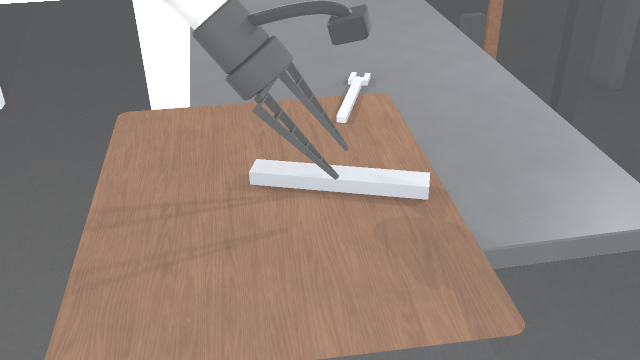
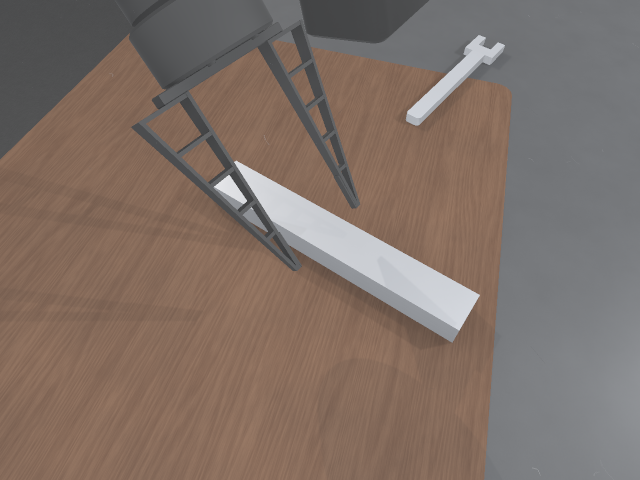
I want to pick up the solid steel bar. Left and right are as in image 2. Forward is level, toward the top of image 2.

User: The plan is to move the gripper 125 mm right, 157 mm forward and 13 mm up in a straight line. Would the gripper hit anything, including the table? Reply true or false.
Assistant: false
